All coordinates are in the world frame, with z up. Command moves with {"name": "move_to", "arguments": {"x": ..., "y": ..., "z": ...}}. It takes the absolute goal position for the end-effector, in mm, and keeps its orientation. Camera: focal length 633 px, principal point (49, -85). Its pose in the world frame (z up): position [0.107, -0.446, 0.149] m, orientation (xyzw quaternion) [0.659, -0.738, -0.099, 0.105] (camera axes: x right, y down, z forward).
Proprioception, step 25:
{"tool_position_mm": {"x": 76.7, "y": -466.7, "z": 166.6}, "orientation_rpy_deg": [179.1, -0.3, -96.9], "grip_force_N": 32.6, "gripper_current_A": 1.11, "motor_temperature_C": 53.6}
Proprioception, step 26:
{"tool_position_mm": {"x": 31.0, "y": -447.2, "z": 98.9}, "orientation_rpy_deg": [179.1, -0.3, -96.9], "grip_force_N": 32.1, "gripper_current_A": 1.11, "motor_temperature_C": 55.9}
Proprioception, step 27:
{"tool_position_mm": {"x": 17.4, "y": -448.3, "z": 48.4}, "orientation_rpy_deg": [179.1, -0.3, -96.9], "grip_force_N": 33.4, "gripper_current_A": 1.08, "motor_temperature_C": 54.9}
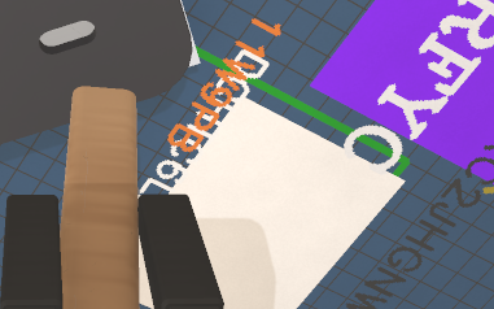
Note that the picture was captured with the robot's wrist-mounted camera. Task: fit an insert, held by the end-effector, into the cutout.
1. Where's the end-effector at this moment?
{"x": 17.4, "y": -448.3, "z": 48.4}

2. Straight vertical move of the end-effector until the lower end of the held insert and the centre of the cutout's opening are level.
{"name": "move_to", "arguments": {"x": 17.4, "y": -448.3, "z": 29.3}}

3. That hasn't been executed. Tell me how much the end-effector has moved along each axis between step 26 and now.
{"x": -13.6, "y": -1.1, "z": -50.5}

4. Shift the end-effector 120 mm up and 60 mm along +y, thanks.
{"name": "move_to", "arguments": {"x": 17.4, "y": -388.3, "z": 168.4}}

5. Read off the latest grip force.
33.4 N
